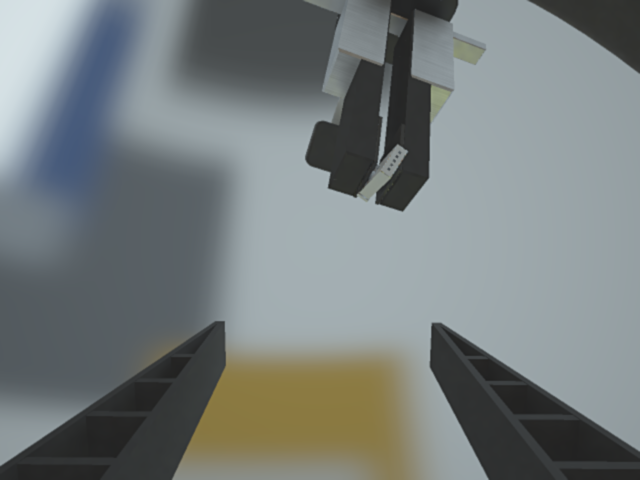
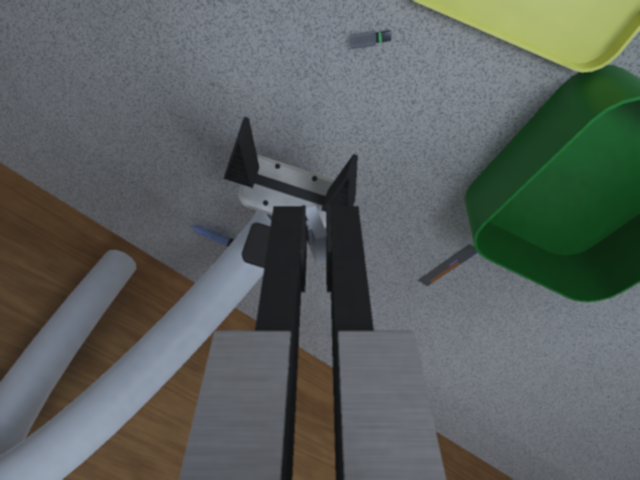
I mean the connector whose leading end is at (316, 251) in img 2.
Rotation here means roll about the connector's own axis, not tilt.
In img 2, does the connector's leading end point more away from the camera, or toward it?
Away

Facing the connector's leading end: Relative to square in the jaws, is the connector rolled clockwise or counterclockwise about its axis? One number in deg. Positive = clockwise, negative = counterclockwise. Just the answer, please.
19

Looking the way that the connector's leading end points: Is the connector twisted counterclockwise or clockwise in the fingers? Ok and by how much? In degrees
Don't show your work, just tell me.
19° counterclockwise

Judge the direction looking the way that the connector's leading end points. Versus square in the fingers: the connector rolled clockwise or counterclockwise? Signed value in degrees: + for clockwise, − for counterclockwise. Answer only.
-19

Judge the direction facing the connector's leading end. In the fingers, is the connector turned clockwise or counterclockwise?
Clockwise

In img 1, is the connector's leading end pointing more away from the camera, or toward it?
Toward
